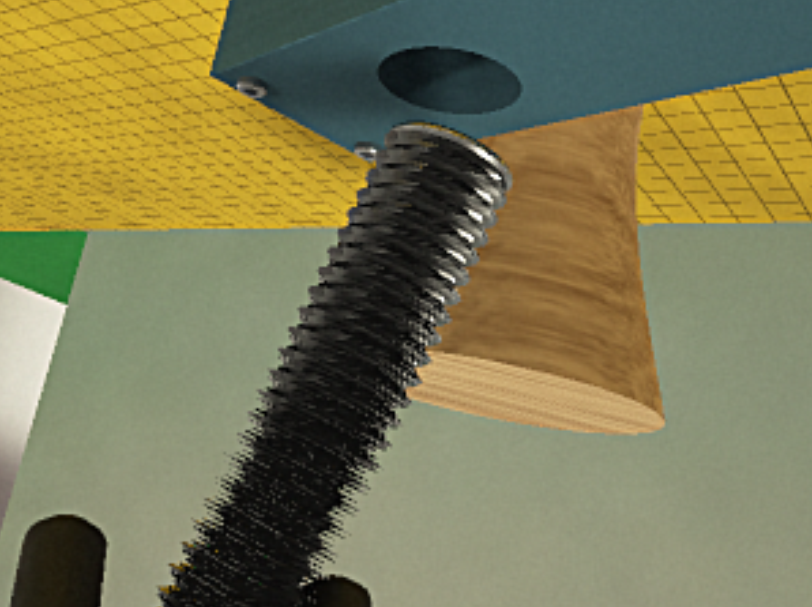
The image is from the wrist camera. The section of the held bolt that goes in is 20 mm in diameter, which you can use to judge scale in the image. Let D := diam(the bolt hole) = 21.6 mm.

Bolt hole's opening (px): (448, 82)
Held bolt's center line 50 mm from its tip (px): (299, 468)
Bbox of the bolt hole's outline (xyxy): [378, 46, 521, 114]
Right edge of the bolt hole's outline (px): (520, 93)
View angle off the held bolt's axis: 68 degrees
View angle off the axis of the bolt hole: 63 degrees
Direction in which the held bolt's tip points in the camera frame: [0.46, -0.86, 0.22]
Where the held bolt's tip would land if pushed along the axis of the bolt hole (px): (465, 81)
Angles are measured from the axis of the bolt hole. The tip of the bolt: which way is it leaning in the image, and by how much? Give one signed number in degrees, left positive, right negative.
-14°
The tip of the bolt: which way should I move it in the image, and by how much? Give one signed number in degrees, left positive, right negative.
14°
